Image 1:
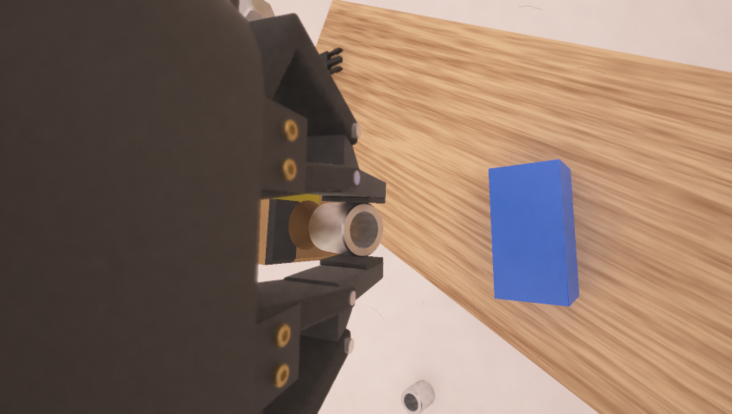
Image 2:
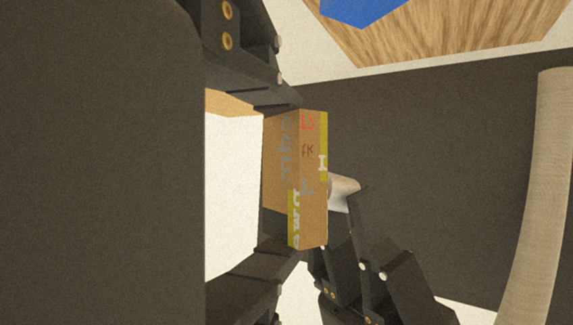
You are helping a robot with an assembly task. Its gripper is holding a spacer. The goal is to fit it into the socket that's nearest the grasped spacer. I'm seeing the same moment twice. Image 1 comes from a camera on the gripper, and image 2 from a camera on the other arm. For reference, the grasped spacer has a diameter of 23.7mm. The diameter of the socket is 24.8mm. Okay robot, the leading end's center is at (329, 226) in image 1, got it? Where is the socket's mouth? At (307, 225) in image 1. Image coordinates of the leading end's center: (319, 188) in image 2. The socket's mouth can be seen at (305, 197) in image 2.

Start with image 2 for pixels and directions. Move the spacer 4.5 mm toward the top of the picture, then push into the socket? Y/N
No. That move goes the wrong way. Tilt the spacer's back end 13.2° toward the top of the picture, pivoting on its leading end. Shift the spacer 4.5 mm toward the bottom of the picture. Then slide it straight in.
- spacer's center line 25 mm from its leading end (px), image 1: (362, 229)
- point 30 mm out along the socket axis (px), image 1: (355, 228)
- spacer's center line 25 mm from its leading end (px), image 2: (347, 195)
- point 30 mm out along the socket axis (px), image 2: (341, 194)
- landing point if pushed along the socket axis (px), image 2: (305, 189)
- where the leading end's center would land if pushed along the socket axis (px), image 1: (314, 225)
